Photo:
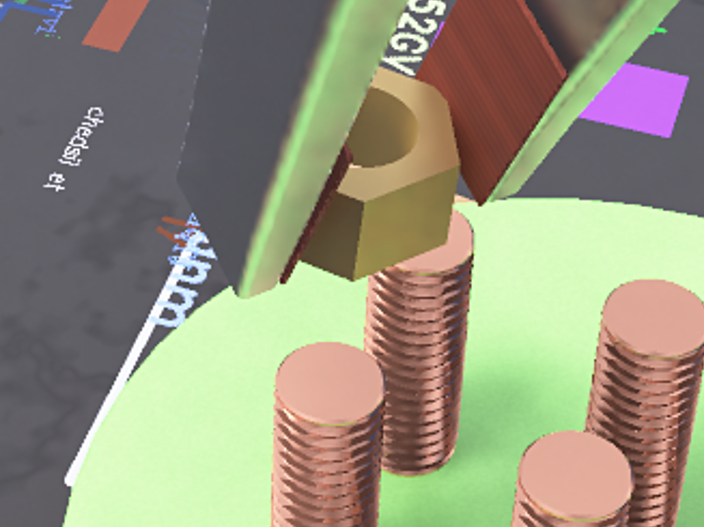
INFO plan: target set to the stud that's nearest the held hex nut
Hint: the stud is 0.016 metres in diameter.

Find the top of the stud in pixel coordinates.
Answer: [330, 380]
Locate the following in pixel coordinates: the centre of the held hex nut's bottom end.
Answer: [341, 205]
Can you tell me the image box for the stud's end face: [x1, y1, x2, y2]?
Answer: [278, 341, 382, 419]
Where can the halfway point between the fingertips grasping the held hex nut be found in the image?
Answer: [350, 181]
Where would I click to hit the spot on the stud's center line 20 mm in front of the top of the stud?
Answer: [335, 278]
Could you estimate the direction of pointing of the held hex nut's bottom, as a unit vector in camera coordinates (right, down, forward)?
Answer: [-0.08, 0.80, 0.60]
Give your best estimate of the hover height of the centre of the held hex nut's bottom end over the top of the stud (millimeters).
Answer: 33.5 mm
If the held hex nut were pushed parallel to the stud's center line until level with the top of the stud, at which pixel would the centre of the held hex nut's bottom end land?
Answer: [333, 380]
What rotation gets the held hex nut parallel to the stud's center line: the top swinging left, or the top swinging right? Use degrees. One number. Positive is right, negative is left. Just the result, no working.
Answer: -4
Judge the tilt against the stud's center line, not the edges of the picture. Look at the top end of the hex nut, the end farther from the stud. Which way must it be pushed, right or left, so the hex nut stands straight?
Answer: Left
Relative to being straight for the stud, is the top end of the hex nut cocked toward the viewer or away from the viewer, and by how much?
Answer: Away from the viewer, 3°
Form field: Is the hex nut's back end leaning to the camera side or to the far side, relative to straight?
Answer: The back end leans 3° to the far side.
